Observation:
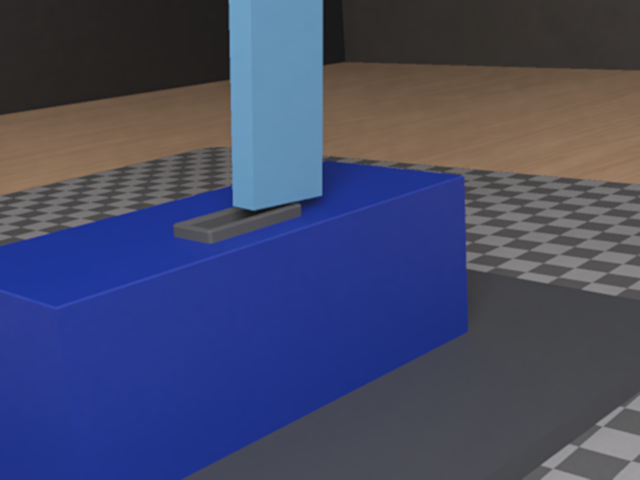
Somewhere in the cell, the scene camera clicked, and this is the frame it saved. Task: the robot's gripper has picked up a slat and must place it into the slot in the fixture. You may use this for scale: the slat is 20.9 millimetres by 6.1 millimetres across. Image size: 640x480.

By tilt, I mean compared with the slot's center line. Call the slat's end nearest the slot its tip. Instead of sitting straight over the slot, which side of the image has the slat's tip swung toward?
Left
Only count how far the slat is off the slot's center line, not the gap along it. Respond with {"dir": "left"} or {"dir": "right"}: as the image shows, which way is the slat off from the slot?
{"dir": "right"}
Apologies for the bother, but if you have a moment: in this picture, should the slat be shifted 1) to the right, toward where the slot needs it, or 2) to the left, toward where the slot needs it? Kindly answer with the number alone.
2
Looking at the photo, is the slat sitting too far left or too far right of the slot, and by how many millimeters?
Too far right, 8.6 mm
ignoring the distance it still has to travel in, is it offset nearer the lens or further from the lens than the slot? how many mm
further from the lens, 4.9 mm
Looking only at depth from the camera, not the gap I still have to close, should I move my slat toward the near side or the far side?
Toward the near side.
